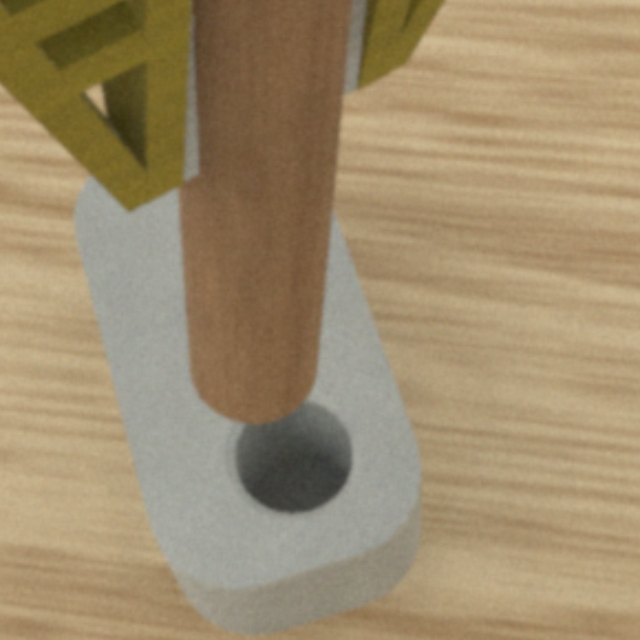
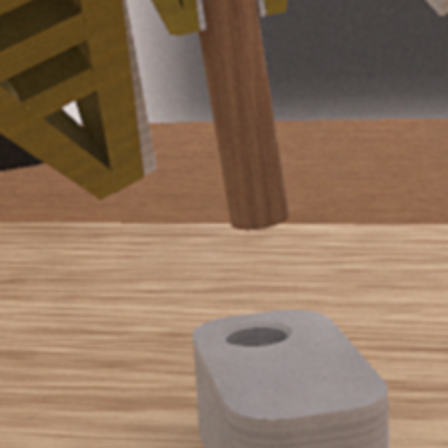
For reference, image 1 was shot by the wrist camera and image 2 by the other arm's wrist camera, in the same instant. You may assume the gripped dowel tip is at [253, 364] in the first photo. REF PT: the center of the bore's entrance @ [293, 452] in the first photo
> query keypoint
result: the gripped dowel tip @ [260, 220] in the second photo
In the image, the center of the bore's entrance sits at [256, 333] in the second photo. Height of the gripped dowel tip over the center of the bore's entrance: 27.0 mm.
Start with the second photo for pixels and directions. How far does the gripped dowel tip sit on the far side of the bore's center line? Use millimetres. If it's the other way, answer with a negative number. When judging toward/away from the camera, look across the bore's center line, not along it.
-0.6

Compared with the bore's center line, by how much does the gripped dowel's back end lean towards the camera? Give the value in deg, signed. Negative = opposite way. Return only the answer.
3.0

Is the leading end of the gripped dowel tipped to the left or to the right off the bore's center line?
Right

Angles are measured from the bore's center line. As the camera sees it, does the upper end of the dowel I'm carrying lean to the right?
No

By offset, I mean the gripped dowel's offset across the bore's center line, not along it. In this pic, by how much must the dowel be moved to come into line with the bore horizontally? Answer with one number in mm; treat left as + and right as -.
+2.2 mm

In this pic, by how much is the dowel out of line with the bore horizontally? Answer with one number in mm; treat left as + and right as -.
-2.2 mm
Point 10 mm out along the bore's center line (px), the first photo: [286, 423]
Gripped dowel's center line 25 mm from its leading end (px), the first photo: [255, 244]
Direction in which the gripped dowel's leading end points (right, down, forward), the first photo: [0.00, 0.53, 0.85]
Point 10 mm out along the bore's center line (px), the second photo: [254, 292]
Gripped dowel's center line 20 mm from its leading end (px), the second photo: [246, 135]
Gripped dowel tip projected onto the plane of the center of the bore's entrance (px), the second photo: [266, 333]
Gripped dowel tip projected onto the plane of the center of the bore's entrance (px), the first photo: [274, 449]

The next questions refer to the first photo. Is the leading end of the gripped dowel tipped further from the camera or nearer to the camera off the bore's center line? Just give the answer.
Nearer

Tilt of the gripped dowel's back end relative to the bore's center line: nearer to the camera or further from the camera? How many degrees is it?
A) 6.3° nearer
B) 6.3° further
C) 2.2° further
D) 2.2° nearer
C
